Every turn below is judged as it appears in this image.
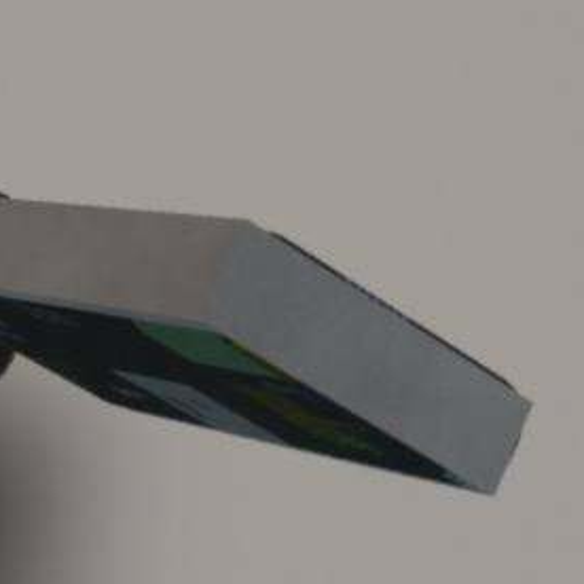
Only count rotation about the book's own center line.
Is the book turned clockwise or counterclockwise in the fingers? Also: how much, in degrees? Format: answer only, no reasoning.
19 degrees clockwise
